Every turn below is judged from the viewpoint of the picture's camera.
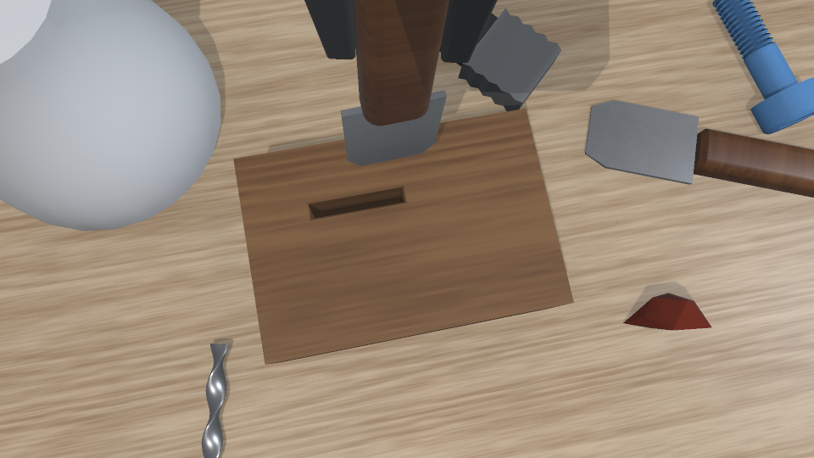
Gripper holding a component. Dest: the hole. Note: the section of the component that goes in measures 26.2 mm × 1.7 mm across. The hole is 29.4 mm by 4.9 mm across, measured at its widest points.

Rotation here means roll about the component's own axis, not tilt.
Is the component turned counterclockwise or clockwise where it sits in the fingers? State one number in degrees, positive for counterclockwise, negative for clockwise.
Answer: 14
